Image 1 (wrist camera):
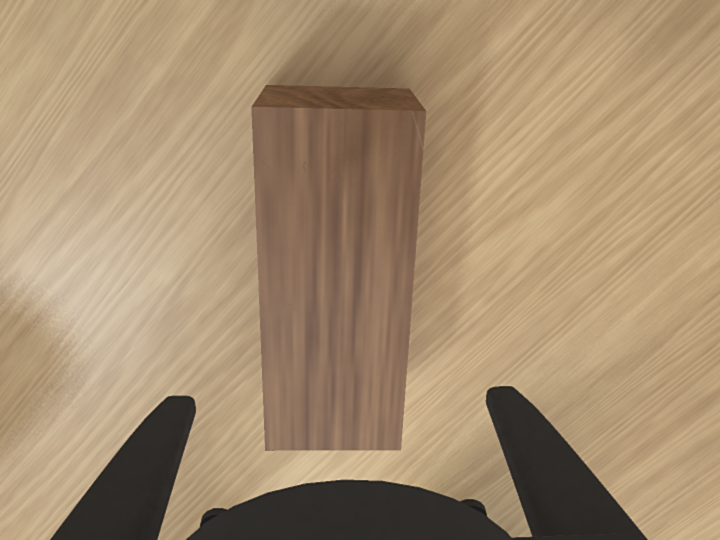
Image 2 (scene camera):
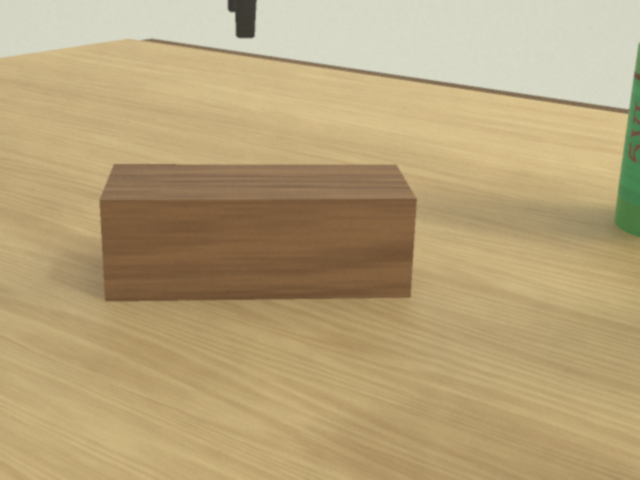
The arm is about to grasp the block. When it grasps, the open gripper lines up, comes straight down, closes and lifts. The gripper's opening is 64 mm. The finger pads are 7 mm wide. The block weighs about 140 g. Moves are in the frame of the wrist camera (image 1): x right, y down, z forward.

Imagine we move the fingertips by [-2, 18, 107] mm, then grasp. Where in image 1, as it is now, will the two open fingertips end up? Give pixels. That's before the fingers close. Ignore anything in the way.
[262, 392] and [425, 387]

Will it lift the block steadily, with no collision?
Yes
